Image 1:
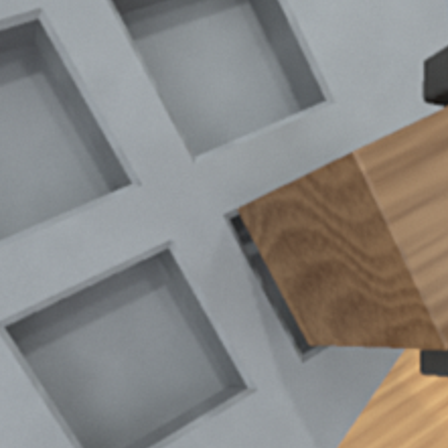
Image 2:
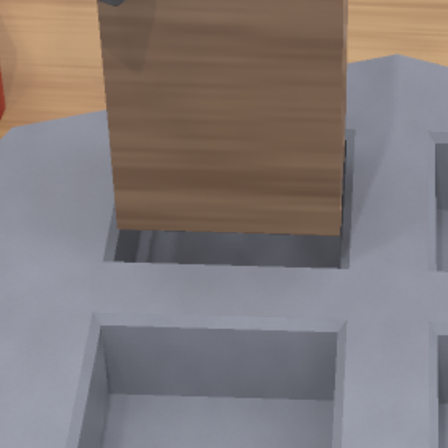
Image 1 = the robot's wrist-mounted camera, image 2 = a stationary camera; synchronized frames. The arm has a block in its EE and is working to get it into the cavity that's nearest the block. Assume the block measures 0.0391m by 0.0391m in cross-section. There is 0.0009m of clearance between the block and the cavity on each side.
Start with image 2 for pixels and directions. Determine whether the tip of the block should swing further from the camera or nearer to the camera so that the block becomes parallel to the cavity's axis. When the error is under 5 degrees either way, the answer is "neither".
neither
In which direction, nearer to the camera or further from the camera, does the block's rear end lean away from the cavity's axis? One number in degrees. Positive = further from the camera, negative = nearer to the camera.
0
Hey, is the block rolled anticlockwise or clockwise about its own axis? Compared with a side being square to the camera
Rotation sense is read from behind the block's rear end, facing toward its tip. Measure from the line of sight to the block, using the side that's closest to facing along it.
Clockwise
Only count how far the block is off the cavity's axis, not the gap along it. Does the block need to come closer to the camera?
No.
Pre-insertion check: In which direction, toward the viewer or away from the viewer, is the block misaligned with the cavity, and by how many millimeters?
Toward the viewer, 2 mm
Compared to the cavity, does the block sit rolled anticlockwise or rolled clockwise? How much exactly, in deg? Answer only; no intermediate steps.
0 degrees
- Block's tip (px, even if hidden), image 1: [334, 245]
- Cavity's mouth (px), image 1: [330, 254]
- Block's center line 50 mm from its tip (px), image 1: [430, 221]
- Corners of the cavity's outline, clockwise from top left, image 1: [230, 218], [356, 157], [418, 286], [304, 355]
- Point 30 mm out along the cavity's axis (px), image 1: [379, 242]
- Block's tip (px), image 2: [236, 170]
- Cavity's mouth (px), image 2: [234, 192]
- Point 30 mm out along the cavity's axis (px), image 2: [229, 52]
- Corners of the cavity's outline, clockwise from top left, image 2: [137, 127], [346, 133], [340, 263], [112, 256]
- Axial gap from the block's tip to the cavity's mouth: 0.007 m
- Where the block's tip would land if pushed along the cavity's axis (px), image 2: [237, 199]
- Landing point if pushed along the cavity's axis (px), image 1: [325, 248]
